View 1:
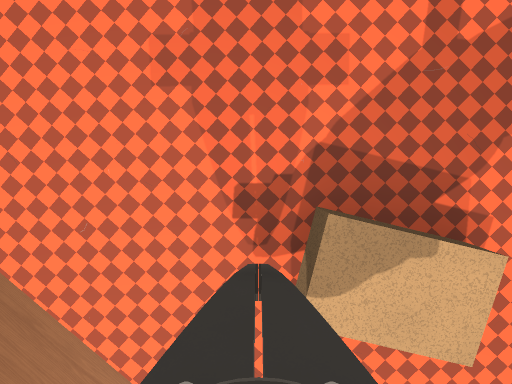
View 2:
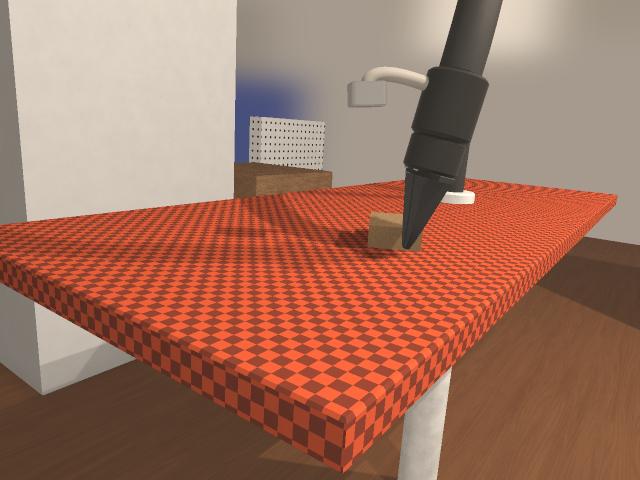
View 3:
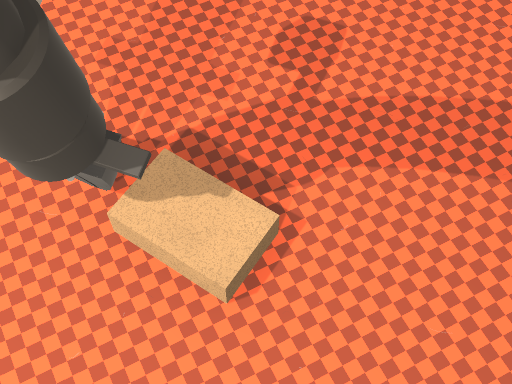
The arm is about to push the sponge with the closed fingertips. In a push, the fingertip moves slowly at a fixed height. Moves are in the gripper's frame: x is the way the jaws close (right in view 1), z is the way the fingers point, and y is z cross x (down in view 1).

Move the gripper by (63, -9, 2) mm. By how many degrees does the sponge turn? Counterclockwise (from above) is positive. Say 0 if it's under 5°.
-11

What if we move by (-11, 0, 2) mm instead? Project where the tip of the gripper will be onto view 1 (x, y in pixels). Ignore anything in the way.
(239, 264)
